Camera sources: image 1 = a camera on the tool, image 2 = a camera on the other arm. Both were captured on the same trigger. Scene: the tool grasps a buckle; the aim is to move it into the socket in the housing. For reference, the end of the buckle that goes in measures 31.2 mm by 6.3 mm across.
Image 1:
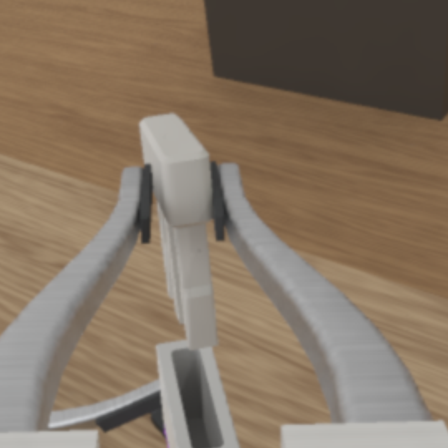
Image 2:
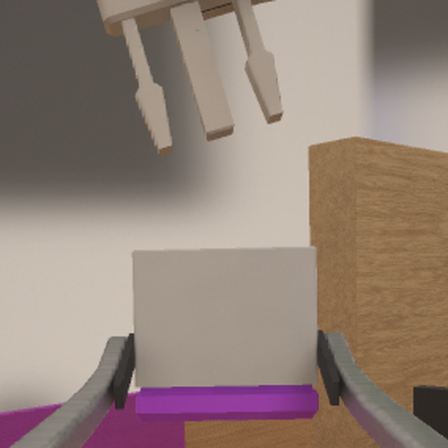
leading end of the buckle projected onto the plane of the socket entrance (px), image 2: [222, 252]
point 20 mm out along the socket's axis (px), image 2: [222, 160]
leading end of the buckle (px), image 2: [220, 134]
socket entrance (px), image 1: [195, 395]
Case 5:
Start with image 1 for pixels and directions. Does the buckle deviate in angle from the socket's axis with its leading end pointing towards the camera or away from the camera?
towards
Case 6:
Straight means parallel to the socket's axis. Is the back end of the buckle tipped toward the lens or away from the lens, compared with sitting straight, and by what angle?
Away from the lens, 15°
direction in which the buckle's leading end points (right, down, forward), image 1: [0.12, 0.92, 0.37]
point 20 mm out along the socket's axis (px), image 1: [191, 336]
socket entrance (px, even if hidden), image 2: [223, 252]
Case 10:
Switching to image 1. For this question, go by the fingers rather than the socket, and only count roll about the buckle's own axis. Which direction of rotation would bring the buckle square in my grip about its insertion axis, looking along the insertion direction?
Clockwise
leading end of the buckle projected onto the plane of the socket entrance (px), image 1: [196, 394]
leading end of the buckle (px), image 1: [191, 317]
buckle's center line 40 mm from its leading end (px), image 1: [171, 144]
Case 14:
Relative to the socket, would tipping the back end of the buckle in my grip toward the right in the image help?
Yes
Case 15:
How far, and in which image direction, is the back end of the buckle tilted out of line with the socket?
3° to the left
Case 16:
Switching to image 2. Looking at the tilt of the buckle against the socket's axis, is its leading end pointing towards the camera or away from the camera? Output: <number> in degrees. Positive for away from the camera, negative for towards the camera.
1
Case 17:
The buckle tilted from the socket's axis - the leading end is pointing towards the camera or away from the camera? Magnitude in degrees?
away, 1°
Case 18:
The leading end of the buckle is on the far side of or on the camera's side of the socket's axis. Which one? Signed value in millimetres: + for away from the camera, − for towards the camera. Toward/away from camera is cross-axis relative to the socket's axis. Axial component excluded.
0.3
